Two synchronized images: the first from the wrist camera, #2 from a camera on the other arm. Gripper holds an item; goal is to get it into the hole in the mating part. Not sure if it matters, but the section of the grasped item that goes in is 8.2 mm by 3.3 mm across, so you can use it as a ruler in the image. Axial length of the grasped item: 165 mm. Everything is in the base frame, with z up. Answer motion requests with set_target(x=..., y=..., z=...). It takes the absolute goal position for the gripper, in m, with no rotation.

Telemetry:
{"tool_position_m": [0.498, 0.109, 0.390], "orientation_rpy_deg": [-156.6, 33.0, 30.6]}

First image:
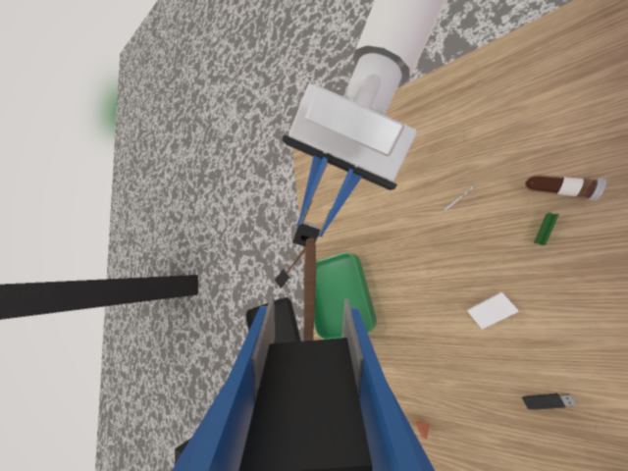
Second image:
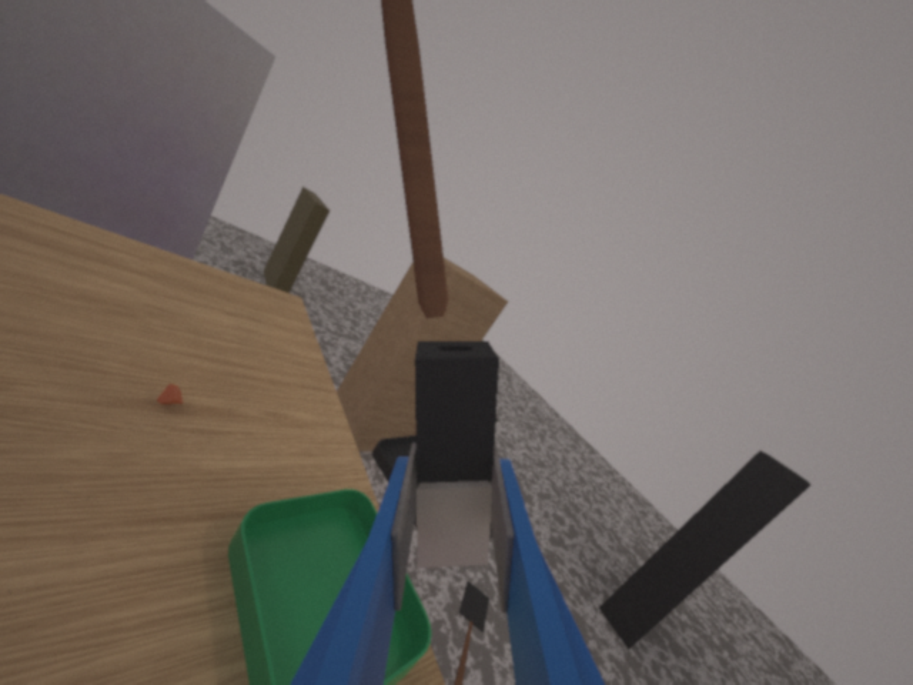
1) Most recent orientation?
[-156.6, 33.0, 30.6]
